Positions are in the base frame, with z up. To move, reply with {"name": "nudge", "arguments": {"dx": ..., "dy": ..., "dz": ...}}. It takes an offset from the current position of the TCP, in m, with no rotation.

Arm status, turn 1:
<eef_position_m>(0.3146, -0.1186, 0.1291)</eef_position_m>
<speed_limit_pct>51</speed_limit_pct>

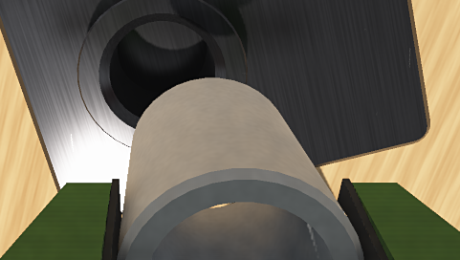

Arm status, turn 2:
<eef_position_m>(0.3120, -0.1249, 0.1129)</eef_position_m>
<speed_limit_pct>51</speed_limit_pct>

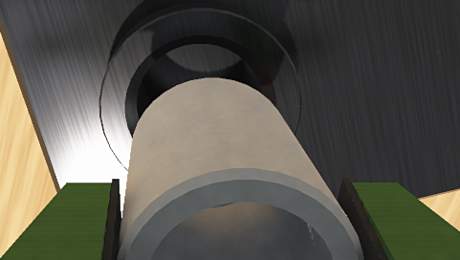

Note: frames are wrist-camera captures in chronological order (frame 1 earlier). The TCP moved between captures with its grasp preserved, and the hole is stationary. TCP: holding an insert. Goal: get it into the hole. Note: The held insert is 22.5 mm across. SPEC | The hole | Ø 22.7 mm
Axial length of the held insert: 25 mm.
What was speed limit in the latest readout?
51%
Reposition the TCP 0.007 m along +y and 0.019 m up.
{"name": "nudge", "arguments": {"dx": 0.0000, "dy": 0.0070, "dz": 0.0190}}
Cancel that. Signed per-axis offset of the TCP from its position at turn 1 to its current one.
(-0.0026, -0.0063, -0.0162)
